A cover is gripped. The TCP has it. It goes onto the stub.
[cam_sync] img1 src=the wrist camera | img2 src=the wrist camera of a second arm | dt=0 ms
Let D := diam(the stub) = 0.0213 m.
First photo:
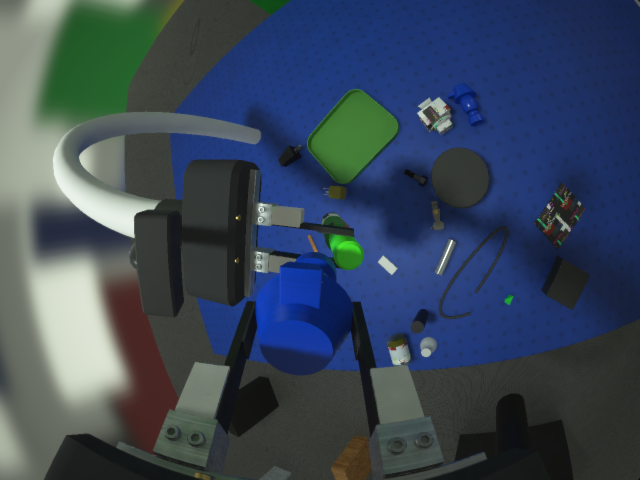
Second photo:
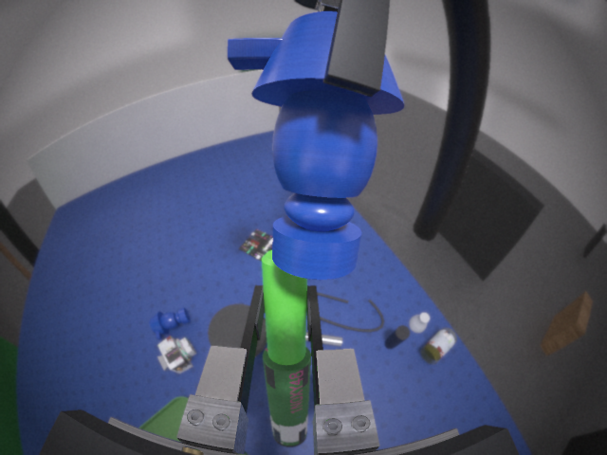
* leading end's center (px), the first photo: (314, 273)
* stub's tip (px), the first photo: (349, 256)
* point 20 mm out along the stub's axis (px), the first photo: (354, 265)
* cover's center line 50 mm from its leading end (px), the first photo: (304, 312)
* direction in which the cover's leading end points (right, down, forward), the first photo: [0.09, -0.26, 0.96]
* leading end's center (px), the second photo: (314, 258)
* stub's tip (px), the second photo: (284, 254)
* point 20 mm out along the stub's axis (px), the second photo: (283, 211)
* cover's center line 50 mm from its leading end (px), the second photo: (327, 113)
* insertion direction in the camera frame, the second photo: [0.00, 0.97, 0.23]
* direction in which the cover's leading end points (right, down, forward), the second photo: [-0.07, 0.95, 0.32]
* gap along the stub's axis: 6.7 mm
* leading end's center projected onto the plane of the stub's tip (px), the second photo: (313, 275)
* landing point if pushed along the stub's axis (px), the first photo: (314, 269)
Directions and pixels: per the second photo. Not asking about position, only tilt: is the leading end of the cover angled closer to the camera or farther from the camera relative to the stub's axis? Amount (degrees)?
farther, 5°
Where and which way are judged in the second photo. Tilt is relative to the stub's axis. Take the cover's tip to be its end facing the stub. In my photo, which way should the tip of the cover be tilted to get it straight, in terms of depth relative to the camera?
Toward the camera
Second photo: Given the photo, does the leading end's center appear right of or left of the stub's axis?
right
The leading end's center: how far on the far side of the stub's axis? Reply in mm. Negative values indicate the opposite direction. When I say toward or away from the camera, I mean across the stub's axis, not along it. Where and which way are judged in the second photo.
-23.4
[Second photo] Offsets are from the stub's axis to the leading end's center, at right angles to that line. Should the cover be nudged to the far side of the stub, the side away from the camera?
Yes
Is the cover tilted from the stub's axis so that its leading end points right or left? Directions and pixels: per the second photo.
left
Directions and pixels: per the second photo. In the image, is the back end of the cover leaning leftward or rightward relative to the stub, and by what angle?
Rightward, 4°
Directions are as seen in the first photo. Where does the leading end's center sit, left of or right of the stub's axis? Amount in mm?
left, 26.2 mm
